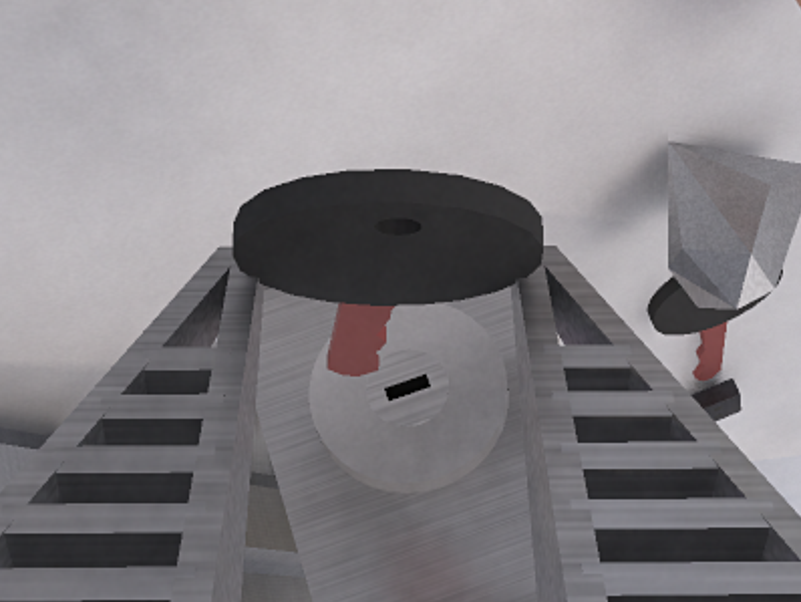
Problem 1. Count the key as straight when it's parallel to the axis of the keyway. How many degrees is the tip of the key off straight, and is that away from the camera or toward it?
12°, away from the camera

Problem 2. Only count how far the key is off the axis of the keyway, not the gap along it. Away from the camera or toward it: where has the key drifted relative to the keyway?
Toward it

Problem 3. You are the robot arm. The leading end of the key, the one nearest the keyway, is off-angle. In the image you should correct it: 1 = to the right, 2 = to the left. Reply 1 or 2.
1

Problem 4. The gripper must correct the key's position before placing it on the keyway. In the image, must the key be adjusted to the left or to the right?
To the right

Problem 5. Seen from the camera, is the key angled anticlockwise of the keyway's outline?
No

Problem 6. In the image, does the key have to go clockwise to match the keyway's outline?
No.

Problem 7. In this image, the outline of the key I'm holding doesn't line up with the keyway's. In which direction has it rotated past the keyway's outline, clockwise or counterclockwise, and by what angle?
Clockwise, 18°.
